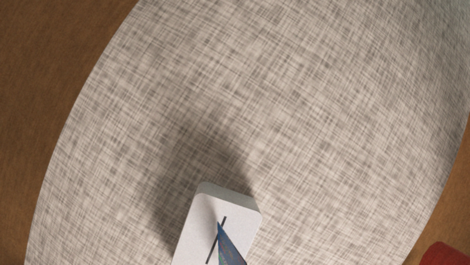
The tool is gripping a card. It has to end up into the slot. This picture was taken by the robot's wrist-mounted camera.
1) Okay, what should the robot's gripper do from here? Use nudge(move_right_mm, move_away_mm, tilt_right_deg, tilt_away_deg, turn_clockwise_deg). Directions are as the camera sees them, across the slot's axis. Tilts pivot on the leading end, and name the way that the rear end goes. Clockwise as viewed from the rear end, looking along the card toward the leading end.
nudge(-3.0, -5.1, -12, 6, 20)
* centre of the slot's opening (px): (215, 241)
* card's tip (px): (218, 248)
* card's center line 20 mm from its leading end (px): (223, 257)
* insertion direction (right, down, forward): [-0.05, -0.02, 1.00]
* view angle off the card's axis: 26°
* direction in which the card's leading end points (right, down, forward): [-0.26, 0.07, 0.96]
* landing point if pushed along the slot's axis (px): (218, 246)
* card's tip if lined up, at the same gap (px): (215, 243)
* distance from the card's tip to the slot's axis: 6 mm
